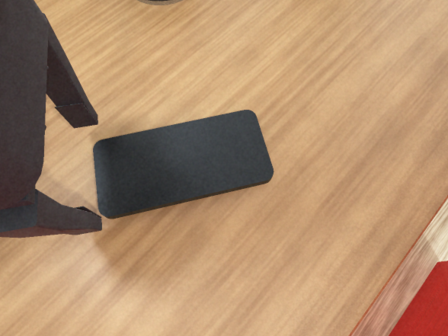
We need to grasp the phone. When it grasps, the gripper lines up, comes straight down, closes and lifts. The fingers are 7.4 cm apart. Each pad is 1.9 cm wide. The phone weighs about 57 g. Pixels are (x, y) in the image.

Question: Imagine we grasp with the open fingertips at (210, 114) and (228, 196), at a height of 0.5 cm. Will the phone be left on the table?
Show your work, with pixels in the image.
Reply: Way in: clear.
The fingers overlap it by 0.3 cm from their tips.
Width at the pads: 6.5 cm
Once gripped, the pads press on it head-on.
Weight: about 57 g
Center of mass: (182, 161), 3.0 cm horizontally from the middle of where it's gripped
The pads can hold that.
Answer: No.
